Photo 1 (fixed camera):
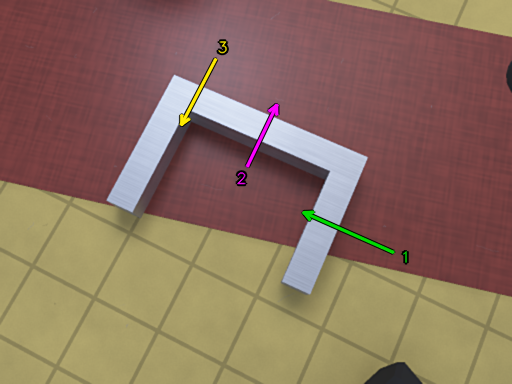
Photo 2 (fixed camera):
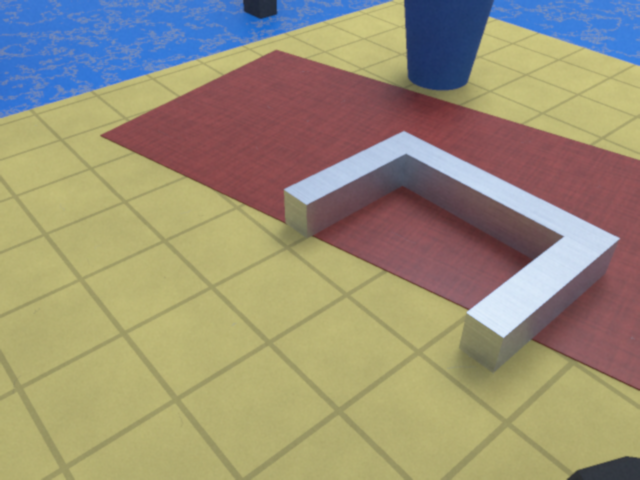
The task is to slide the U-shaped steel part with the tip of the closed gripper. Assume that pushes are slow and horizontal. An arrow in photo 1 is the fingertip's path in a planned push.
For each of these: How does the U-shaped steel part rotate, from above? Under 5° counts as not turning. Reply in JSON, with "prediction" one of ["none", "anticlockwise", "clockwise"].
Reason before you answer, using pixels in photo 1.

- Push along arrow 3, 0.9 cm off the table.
Center of mass: (247, 165)
Path: (215, 59) to (181, 124)
Looking along the push, its line passes 5.9 cm right of the center of mass.
Pushing on the right turns it counterclockwise.
Answer: {"prediction": "anticlockwise"}
